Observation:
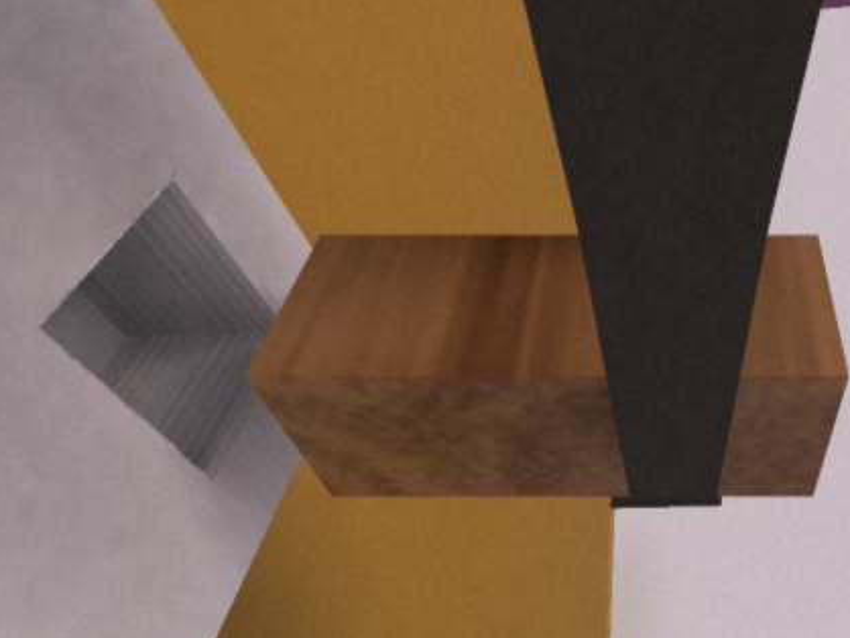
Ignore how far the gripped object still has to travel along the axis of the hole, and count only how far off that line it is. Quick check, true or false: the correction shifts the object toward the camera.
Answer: True

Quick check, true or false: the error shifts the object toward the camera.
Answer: False

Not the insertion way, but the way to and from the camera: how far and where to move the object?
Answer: 9.0 mm closer to the camera

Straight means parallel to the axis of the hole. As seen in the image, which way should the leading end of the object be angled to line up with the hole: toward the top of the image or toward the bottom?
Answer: bottom

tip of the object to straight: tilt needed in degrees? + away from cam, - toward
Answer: +6°

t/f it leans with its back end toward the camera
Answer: false

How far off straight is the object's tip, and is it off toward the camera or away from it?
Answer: 6°, toward the camera

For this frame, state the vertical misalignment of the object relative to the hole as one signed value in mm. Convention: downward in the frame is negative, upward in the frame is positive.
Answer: -6.3 mm

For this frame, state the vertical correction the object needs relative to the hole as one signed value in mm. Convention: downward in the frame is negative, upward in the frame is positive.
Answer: +6.3 mm

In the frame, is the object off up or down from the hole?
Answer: down
